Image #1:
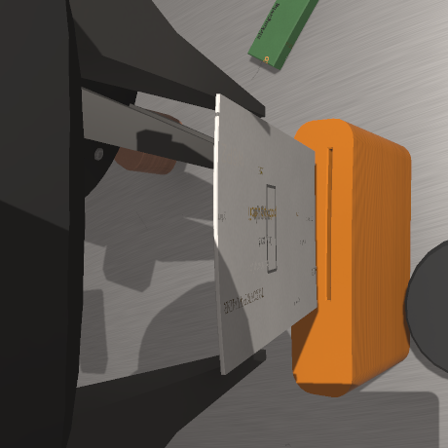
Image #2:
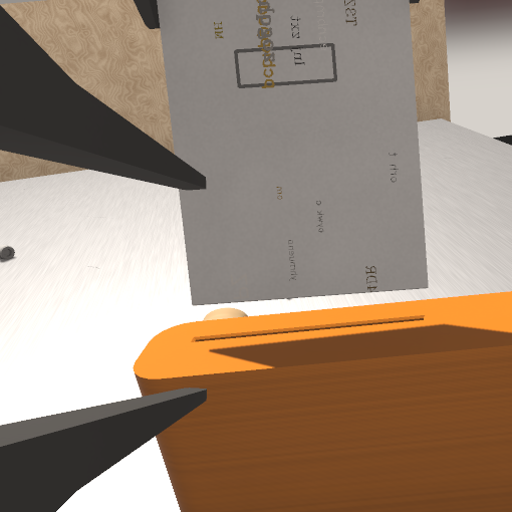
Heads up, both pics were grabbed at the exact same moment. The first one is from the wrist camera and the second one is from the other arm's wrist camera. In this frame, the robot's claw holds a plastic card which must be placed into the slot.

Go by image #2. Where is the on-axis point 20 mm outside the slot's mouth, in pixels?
(294, 250)

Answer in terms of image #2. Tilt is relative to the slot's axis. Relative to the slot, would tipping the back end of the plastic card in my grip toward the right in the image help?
No

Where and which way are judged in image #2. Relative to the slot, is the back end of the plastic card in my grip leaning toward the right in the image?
Yes

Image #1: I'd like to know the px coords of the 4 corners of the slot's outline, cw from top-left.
(328, 151), (331, 151), (329, 297), (326, 297)

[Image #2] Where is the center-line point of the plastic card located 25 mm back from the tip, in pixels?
(300, 186)

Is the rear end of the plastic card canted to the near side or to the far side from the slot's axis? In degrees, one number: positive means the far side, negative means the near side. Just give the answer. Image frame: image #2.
18

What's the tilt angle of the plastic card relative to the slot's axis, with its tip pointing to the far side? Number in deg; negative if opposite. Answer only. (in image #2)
-18

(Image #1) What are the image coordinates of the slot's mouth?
(328, 224)

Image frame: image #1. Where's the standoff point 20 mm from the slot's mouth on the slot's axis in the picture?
(298, 222)

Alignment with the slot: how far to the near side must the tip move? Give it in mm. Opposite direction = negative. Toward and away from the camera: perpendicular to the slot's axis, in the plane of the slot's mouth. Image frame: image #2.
-1.2

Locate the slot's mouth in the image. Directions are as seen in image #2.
(308, 328)

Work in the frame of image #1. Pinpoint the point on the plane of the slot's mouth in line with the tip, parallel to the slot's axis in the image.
(326, 229)

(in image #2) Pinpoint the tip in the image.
(311, 296)

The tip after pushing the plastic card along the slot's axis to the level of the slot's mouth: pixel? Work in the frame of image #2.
(316, 329)

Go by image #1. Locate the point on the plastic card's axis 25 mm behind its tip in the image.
(295, 230)

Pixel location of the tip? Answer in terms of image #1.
(313, 229)
